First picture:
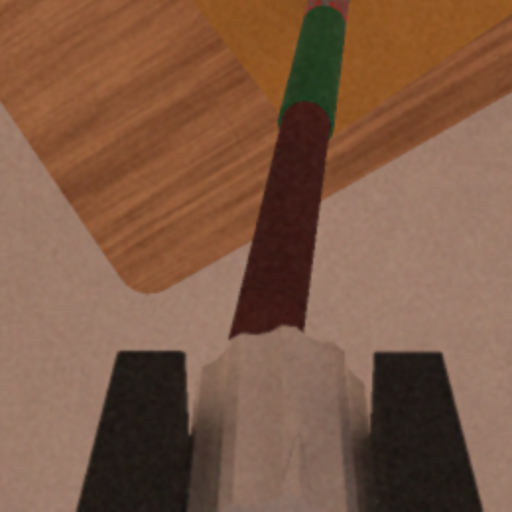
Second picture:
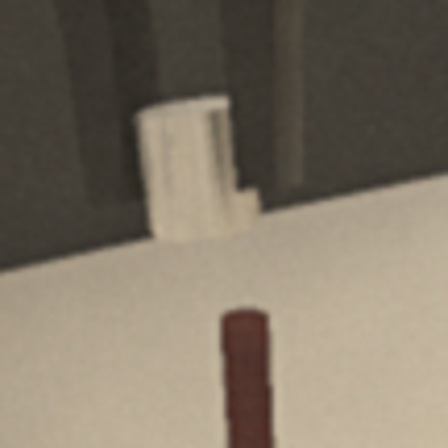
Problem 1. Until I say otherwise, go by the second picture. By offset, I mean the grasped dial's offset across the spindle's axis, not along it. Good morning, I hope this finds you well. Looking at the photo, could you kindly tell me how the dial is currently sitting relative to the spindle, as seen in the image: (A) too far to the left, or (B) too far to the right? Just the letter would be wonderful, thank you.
A

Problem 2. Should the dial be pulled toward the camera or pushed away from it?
pushed

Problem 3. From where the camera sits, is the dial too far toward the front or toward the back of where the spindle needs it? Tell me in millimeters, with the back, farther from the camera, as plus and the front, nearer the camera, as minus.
-6.0 mm

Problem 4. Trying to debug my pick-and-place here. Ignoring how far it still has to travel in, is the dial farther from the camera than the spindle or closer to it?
Closer

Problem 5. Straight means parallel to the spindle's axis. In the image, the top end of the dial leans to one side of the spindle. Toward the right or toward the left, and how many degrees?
Toward the left, 5°

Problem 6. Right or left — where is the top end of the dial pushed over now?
It is pushed over to the left.

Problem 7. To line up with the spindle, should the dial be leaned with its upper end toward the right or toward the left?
Its upper end should be leaned toward the right.

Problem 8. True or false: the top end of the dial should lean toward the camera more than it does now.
True
